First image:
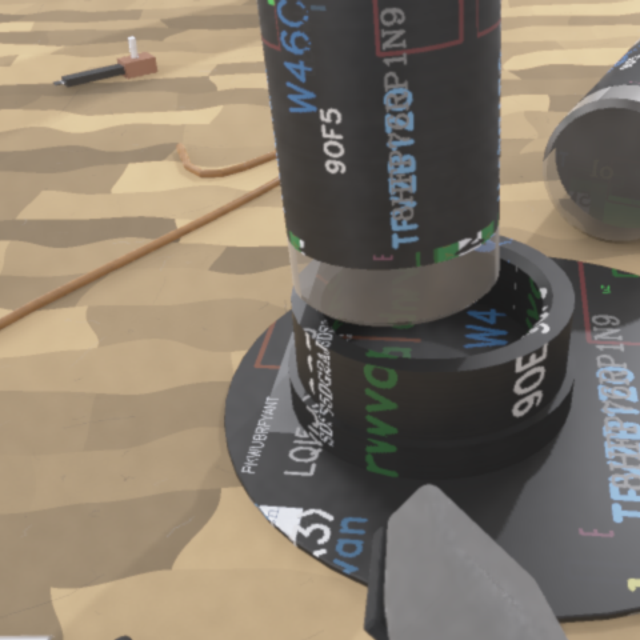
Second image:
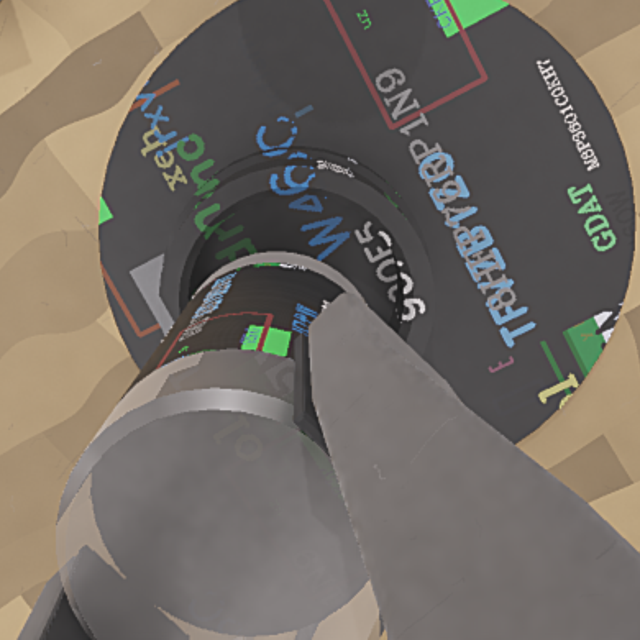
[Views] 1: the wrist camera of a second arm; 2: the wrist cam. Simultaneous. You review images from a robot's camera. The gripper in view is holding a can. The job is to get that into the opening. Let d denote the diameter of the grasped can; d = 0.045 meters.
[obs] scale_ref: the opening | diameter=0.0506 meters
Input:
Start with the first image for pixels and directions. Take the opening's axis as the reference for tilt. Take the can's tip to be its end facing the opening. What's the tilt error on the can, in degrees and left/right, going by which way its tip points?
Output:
2° right
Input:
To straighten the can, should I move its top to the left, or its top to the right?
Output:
Top to the right
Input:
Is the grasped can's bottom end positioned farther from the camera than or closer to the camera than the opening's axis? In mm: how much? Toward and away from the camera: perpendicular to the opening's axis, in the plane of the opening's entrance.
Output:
5.2 mm closer
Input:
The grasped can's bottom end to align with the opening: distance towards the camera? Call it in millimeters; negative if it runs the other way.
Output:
-5.2
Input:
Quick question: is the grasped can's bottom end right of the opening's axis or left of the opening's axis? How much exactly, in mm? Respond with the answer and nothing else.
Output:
7.9 mm left
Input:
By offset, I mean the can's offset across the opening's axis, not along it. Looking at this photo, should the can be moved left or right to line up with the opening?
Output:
It should be moved right.
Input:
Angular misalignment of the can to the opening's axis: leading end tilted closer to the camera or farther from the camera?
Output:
Closer
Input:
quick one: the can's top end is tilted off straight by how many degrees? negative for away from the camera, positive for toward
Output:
-2°
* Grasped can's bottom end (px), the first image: (395, 278)
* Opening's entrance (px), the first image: (431, 290)
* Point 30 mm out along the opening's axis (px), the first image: (432, 166)
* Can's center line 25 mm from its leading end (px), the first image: (389, 170)
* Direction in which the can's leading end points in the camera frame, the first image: [0.08, 0.83, 0.55]
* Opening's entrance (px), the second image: (295, 303)
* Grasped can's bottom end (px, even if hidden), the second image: (278, 347)
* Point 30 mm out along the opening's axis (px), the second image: (295, 342)
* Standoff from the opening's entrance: 6.2 mm
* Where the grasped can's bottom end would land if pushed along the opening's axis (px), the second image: (279, 338)
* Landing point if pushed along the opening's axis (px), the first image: (396, 302)
